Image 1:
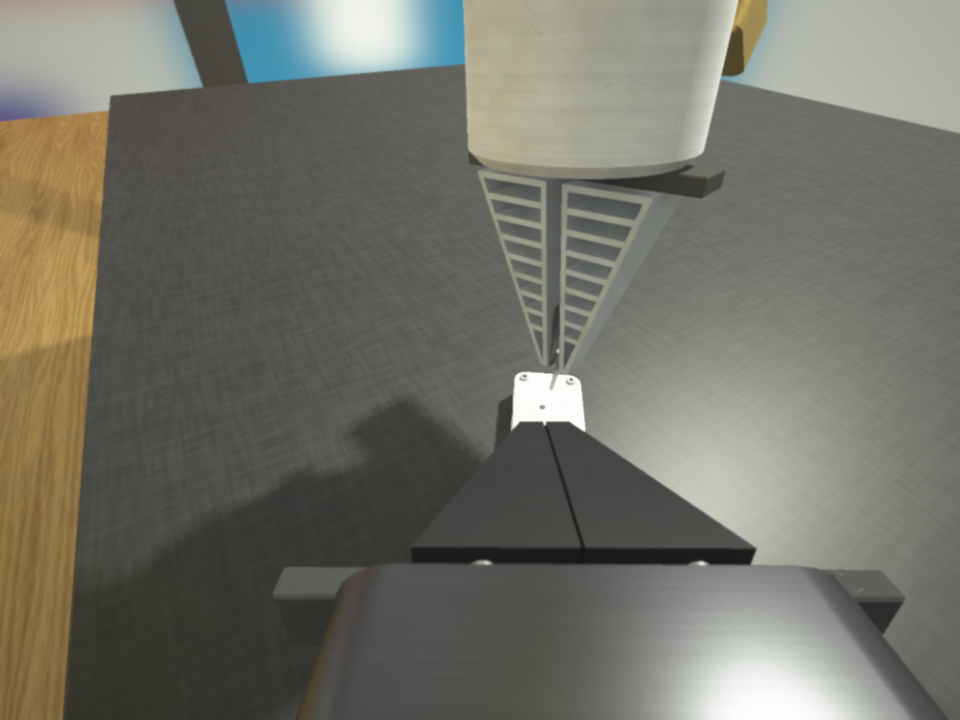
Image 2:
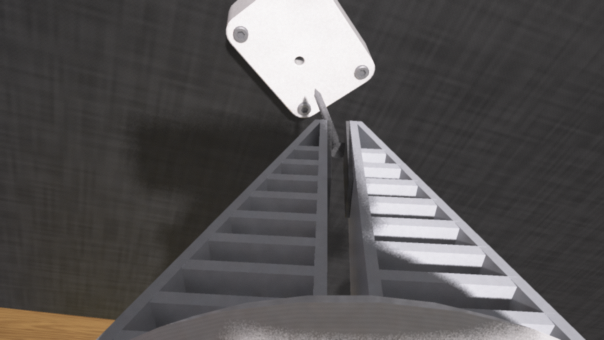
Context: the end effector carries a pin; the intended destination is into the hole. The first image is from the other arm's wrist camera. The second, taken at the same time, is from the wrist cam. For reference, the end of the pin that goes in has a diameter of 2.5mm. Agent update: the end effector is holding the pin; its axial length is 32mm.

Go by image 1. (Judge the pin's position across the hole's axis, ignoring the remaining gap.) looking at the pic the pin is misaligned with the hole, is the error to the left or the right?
to the right
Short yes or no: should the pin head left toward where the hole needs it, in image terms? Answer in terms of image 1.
Yes
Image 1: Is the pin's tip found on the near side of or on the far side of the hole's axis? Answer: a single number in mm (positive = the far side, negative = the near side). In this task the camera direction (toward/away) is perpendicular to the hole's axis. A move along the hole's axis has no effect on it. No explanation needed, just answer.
-3.9
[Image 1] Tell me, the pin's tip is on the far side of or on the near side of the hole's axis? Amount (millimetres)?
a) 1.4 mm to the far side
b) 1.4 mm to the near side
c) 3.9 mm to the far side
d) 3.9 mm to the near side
d
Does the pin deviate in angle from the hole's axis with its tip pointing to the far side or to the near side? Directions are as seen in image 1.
Far side
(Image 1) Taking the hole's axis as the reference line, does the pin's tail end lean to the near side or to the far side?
Near side
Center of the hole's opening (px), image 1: [542, 406]
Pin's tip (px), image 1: [550, 391]
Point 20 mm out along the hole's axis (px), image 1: [546, 380]
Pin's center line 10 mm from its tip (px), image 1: [553, 380]
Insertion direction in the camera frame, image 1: [-0.01, 0.74, 0.67]
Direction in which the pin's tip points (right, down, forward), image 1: [-0.05, 0.62, 0.79]
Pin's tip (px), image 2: [315, 88]
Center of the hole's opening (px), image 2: [299, 61]
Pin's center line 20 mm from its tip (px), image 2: [329, 126]
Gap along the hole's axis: 16.4 mm
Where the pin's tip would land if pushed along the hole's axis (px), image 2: [310, 66]
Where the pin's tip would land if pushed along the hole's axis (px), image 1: [546, 413]
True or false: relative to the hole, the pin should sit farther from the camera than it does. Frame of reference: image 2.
False
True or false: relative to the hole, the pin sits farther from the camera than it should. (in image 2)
True
